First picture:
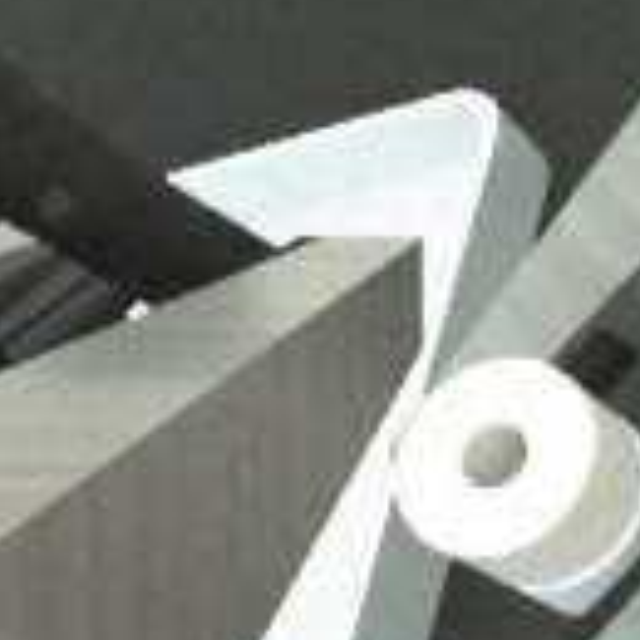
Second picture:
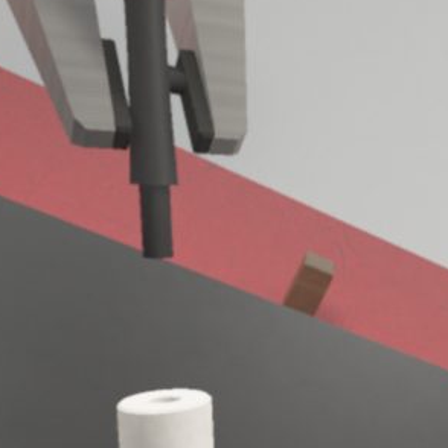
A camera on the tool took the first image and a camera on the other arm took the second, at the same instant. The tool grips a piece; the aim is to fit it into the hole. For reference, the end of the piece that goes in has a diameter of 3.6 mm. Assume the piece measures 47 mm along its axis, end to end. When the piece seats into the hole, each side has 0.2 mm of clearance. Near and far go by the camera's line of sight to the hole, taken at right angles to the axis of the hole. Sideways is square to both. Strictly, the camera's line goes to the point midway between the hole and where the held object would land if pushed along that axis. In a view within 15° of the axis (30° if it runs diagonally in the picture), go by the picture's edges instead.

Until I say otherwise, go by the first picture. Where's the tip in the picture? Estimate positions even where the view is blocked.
(364,373)

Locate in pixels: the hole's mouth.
(493,454)

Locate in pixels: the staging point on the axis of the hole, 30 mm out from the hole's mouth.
(284,322)

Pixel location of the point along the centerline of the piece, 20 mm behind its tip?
(193,265)

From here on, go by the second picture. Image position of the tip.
(158,257)

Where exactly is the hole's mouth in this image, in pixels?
(165,399)

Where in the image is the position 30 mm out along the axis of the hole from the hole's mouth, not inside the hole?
(152,179)

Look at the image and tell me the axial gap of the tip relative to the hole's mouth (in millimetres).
19.7

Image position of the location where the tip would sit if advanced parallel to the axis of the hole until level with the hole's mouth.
(166,399)

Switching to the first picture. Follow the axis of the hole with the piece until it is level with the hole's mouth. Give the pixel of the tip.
(491,453)

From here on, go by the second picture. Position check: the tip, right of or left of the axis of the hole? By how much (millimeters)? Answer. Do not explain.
0.1 mm right

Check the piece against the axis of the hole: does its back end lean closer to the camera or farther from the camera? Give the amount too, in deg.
0 deg

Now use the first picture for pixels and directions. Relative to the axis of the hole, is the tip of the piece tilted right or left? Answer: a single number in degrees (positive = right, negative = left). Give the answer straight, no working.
0
